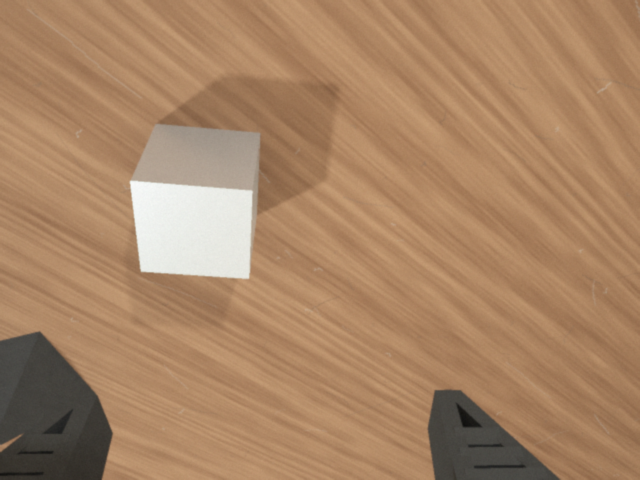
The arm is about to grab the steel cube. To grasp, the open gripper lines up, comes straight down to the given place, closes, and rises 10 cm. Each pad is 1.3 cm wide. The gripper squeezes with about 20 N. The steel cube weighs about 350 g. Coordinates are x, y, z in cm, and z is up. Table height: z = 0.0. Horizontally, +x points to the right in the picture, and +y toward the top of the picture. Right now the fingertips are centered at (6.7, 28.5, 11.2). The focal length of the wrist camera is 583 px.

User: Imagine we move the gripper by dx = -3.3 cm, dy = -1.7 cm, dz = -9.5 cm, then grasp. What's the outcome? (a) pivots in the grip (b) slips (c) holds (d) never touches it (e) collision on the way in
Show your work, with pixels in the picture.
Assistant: Open fingertips: (96, 202) and (283, 199)
Their height above the table: 1.7 cm
Way in: clear.
The fingers overlap it by 1.8 cm from their tips.
Width at the pads: 3.5 cm
Once gripped, the pads press on it head-on.
Weight: about 350 g
Center of mass: (201, 200), 0.1 cm horizontally from the middle of where it's gripped
The pads can hold that.
Answer: c
